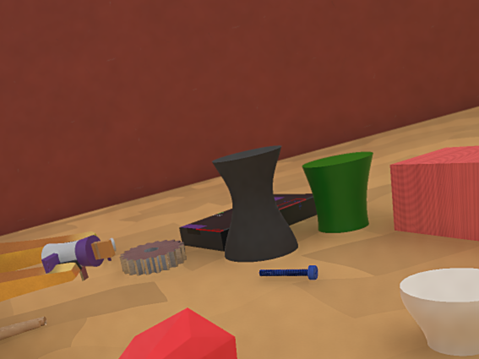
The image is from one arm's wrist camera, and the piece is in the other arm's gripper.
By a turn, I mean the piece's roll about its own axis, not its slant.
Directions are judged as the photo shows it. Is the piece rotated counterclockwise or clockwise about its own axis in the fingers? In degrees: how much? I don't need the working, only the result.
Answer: 20 deg clockwise
